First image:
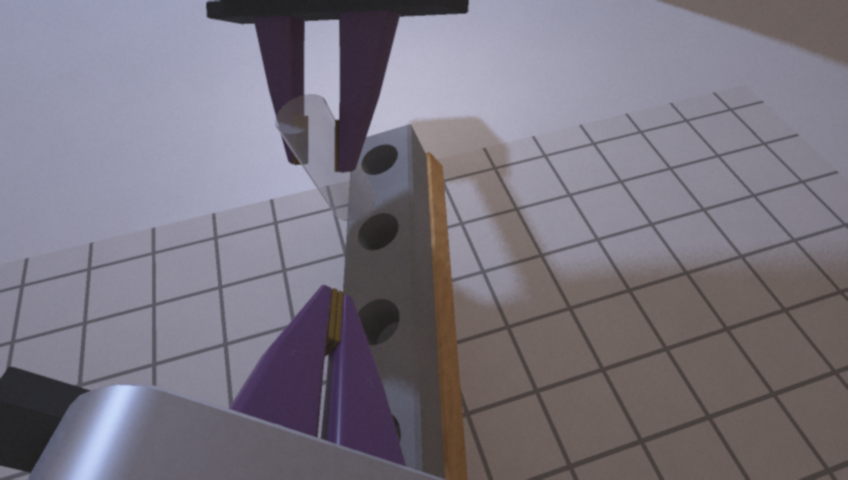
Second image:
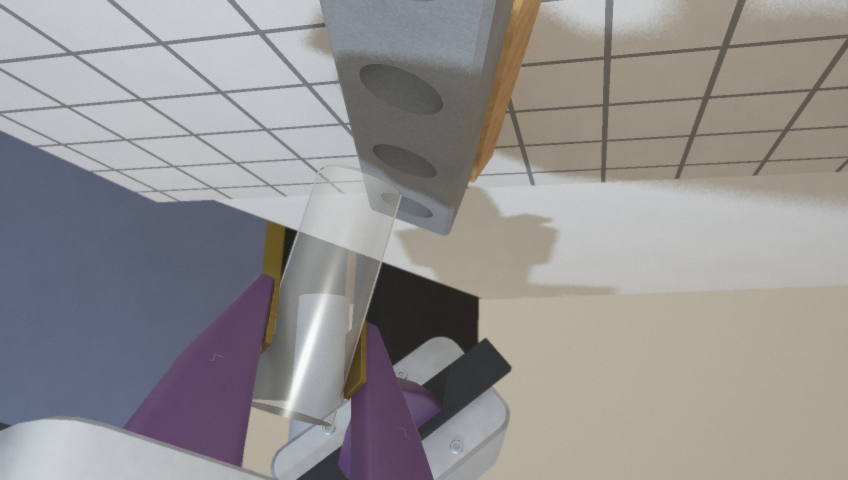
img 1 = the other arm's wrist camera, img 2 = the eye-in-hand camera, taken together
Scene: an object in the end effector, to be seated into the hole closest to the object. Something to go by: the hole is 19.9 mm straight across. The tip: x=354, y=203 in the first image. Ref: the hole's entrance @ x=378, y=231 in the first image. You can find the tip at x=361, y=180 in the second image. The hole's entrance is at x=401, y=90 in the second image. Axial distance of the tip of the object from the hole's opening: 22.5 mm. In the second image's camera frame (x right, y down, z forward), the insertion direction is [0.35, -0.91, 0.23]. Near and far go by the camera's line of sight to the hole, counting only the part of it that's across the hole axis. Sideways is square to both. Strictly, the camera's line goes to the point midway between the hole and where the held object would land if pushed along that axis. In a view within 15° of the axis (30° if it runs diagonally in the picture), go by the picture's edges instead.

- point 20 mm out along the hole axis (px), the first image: x=358, y=205
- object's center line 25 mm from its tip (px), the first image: x=330, y=163
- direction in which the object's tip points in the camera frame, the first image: [0.25, 0.54, 0.80]
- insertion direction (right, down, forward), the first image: [0.33, 0.53, 0.78]
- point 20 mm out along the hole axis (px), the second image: x=367, y=170
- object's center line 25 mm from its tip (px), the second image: x=325, y=291
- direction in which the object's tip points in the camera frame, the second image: [0.27, -0.94, 0.23]
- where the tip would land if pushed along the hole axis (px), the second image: x=398, y=91
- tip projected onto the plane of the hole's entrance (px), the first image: x=376, y=233
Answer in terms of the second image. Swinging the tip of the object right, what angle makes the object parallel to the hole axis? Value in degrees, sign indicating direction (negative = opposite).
5.1
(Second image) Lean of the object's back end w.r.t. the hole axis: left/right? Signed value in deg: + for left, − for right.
-5.1
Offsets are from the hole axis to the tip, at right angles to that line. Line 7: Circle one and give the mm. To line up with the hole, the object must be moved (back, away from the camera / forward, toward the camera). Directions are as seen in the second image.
Forward, toward the camera, 1.1 mm
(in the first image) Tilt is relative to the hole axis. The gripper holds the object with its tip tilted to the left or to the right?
The tip is tilted to the left.
